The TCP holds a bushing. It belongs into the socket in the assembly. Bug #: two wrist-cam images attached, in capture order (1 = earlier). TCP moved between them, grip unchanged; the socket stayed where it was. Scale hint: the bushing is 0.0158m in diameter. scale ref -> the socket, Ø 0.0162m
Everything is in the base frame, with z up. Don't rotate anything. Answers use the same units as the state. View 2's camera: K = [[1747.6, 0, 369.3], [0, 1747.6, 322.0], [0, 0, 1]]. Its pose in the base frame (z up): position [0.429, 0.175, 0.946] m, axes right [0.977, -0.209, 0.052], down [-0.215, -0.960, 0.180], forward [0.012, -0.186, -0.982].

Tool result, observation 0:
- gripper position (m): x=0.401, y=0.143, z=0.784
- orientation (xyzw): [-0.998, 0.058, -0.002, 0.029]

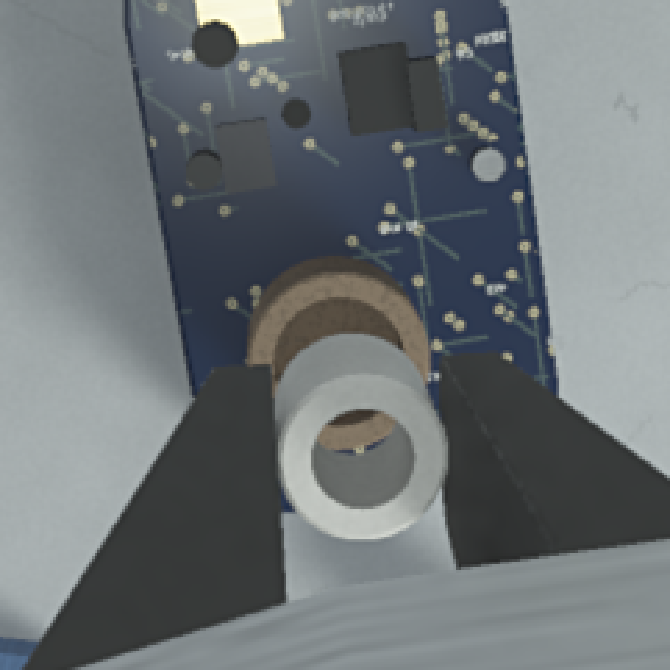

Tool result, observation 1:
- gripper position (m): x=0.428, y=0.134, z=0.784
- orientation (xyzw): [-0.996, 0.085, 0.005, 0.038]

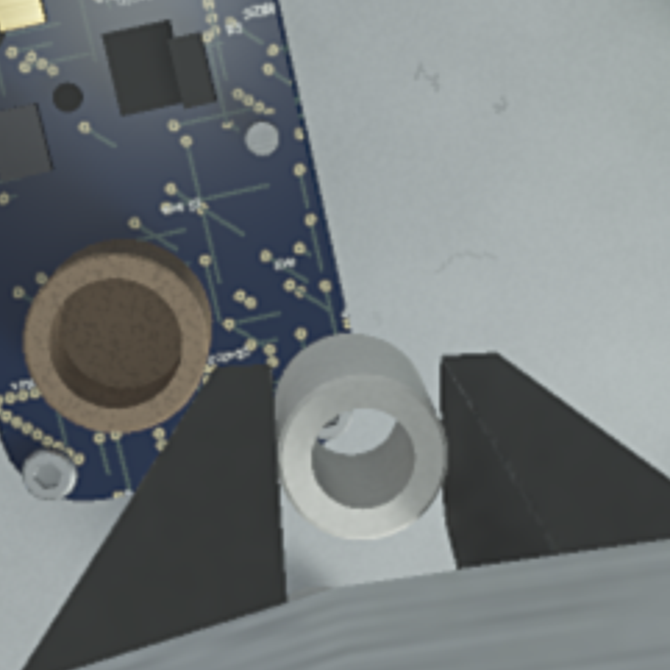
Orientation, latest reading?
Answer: [-0.996, 0.085, 0.005, 0.038]

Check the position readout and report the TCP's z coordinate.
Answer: 0.784

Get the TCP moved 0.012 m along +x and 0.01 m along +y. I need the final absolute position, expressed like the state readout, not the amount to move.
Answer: x=0.440, y=0.144, z=0.784

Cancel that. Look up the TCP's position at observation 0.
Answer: x=0.401, y=0.143, z=0.784
